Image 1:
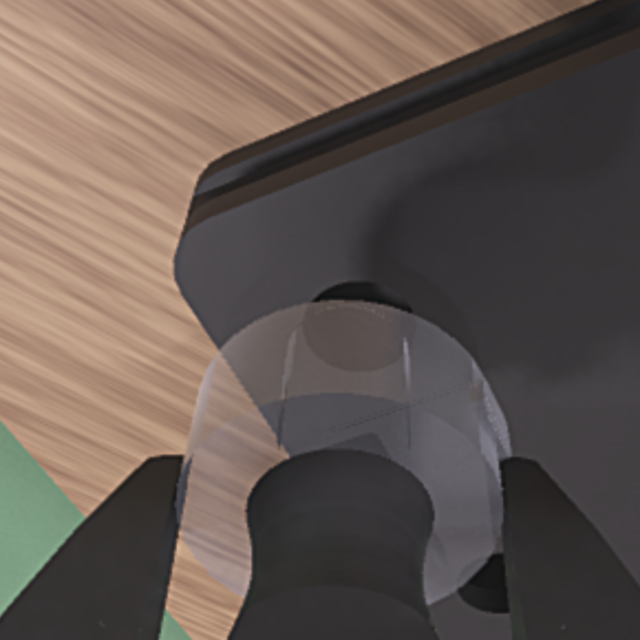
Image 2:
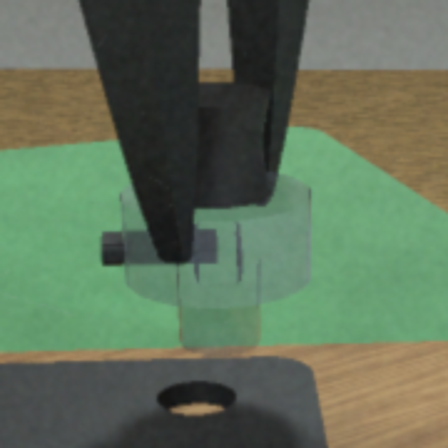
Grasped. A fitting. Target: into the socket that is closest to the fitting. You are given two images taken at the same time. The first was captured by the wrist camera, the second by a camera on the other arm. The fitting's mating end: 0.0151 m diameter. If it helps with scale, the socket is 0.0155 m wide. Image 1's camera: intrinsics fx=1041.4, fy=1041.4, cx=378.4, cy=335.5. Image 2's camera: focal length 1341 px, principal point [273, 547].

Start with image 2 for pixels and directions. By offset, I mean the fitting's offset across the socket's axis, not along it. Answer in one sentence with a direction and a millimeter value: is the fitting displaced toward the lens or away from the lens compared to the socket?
It is displaced 1 mm toward the lens.

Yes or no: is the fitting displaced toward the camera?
Yes

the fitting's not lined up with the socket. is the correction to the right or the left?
to the left
